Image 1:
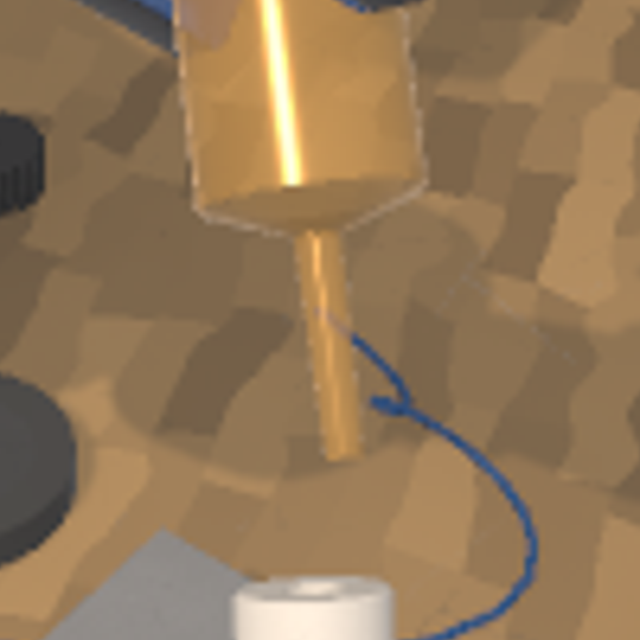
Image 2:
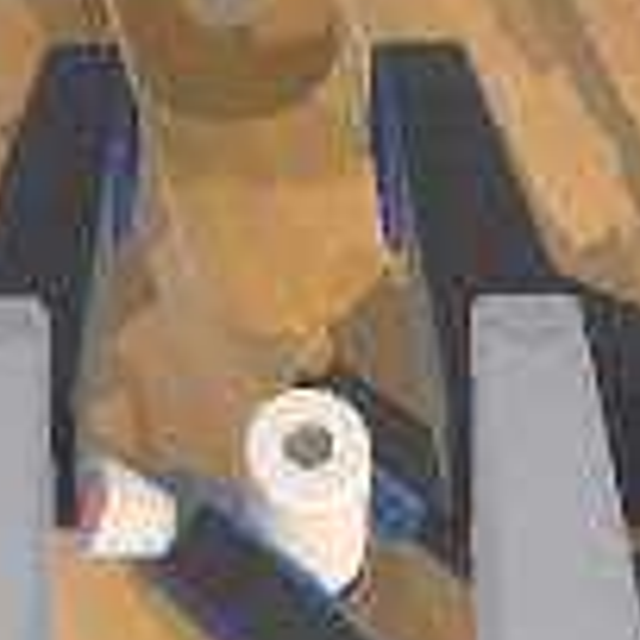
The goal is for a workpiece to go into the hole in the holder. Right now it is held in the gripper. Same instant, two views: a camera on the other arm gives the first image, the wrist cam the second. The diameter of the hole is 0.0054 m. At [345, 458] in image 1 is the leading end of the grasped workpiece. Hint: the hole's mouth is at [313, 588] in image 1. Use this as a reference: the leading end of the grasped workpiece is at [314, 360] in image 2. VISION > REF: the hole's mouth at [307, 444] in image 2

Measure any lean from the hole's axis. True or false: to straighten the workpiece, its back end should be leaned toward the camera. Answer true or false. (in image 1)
true
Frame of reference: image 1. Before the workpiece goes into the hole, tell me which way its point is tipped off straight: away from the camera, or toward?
Toward
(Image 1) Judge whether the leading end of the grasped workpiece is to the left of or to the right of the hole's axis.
Right
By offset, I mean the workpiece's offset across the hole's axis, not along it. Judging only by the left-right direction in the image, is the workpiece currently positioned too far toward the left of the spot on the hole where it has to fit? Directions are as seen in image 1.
No
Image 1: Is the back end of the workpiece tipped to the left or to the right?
left
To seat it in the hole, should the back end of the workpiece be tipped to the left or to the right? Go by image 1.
right
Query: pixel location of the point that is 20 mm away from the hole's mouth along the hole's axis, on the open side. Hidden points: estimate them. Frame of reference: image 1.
[303, 344]
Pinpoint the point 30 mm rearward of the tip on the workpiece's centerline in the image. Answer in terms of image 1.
[300, 104]
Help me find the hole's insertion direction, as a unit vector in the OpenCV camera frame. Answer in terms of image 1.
[0.04, 1.00, -0.02]
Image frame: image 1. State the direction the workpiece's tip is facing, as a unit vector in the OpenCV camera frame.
[0.13, 0.99, -0.12]
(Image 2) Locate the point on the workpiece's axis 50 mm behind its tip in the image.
[240, 44]
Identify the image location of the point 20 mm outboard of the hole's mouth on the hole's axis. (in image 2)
[309, 336]
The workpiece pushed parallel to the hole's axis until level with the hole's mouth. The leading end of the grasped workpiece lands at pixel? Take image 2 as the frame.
[313, 414]
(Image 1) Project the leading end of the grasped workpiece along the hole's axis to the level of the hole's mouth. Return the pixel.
[350, 584]
